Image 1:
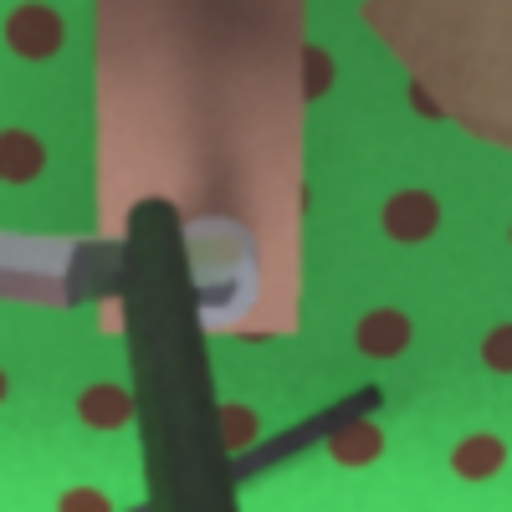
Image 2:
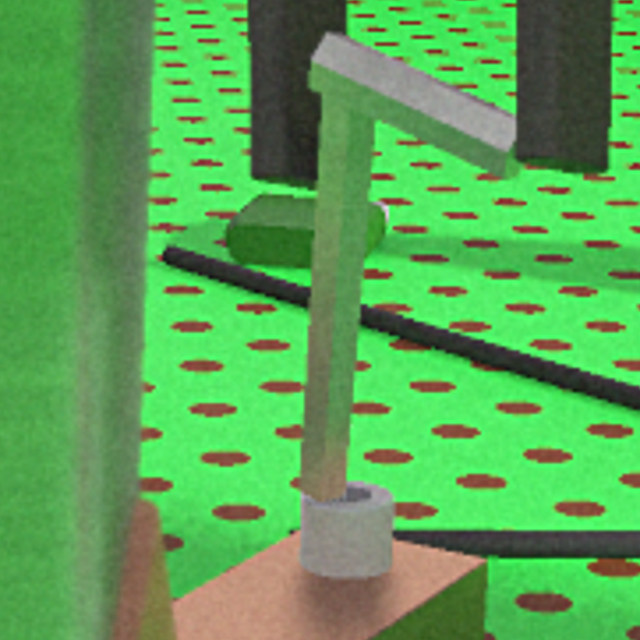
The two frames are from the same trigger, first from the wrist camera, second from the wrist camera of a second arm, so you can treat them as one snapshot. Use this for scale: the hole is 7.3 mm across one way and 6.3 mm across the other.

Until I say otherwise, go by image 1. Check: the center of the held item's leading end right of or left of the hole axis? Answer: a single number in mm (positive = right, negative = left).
0.7
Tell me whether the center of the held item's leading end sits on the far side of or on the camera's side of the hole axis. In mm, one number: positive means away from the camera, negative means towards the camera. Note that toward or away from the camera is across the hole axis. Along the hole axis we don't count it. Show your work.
Image 1: tip at (219, 257), hole at (211, 286)
Image 2: tip at (322, 485), hole at (347, 494)
Let g be the gap along the axis, d the offset away from image 1's camera, and s the offset to the right in image 1
s ≈ 0.7 mm
In image 1 it looks -3.8 mm out along the axis: 0.42 g + 0.91 d = -3.8
In image 2 it looks 0.9 mm out along the axis: 0.95 g + 0.27 d + 0.16 s = 0.9
Solving: g = 2.3 mm, d = -5.2 mm
=> -5.2
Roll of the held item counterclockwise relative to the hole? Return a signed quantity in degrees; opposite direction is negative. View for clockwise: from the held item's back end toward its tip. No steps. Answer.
-4
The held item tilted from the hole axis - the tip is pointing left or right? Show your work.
Tip at (219, 257)
50 mm back along its center line: (84, 268)
If it were straight, that would be at (204, 454)
The difference has a component of 134.1 px left
At about 10.22 px/mm, that's 134.1 / 10.22 = 13.1 mm
Its back end leans asin(13.1 / 50) = 15° that way, so its tip points right
=> Right
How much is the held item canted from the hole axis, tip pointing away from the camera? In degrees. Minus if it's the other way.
21
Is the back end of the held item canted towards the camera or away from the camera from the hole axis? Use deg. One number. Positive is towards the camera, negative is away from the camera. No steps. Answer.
21
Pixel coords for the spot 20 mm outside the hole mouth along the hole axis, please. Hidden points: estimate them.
(206, 355)
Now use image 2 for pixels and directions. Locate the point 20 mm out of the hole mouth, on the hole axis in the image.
(351, 341)
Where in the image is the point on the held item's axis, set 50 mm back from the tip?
(345, 161)
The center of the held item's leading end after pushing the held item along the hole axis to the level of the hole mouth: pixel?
(322, 503)
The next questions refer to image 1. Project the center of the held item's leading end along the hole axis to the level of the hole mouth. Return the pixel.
(219, 250)
